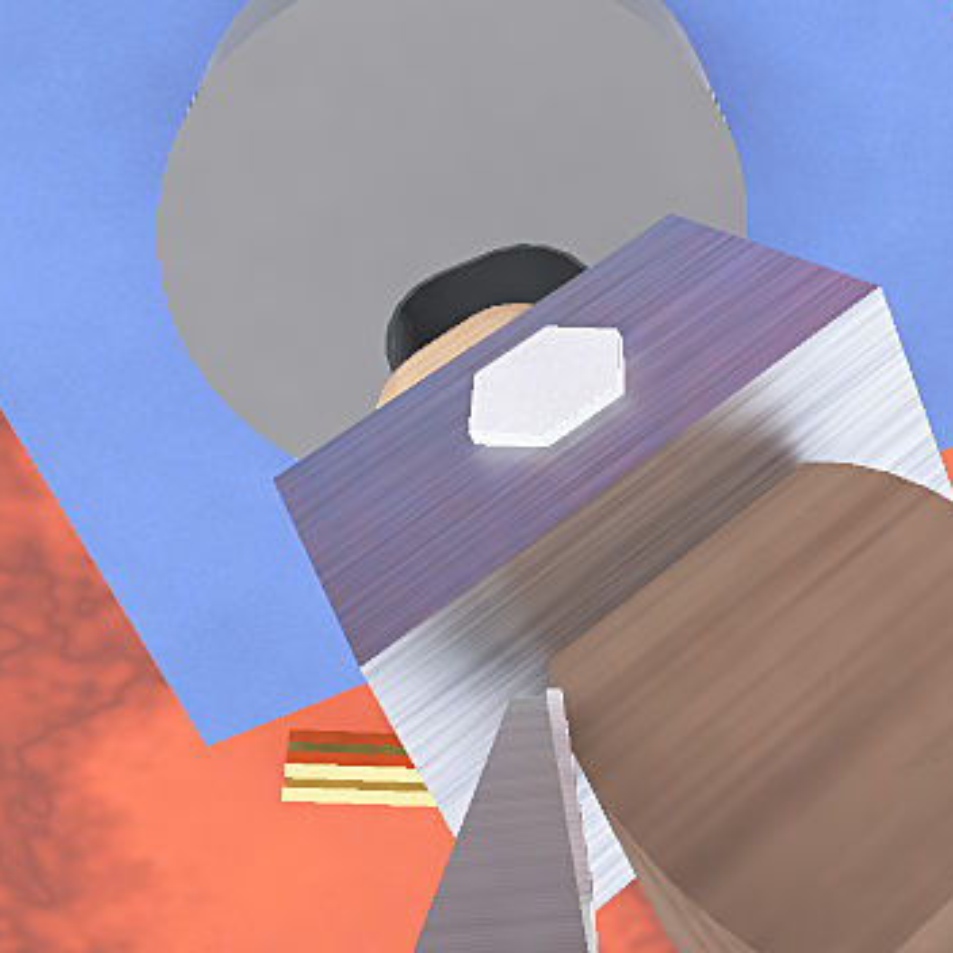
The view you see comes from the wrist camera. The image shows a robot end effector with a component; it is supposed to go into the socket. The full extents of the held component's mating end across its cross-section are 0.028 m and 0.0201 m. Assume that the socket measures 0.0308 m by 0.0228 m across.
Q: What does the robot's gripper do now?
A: Swing the component's back end 24 degrees to the left and 6 degrees away from the viewer, pivoting on its tip. Move the component 4 mm to the right and 9 mm away from the viewer. Then guide it straight in.

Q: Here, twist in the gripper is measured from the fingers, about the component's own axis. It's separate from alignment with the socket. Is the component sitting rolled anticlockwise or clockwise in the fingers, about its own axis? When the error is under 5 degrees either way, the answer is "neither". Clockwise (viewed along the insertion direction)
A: anticlockwise

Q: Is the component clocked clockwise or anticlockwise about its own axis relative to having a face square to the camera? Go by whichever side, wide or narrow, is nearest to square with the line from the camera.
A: clockwise

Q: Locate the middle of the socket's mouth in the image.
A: (498, 333)

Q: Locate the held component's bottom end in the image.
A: (473, 395)

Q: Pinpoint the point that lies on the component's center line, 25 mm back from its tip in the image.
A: (567, 484)

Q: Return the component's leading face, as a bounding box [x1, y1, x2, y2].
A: [373, 304, 566, 487]

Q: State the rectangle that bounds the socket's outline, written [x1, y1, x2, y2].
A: [393, 250, 603, 413]

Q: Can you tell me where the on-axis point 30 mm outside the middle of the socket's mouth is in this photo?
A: (504, 454)

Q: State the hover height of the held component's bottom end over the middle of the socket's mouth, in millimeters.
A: 30

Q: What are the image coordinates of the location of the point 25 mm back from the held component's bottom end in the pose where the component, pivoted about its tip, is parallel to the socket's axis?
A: (475, 521)

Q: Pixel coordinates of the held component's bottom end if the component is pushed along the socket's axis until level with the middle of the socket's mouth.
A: (471, 279)
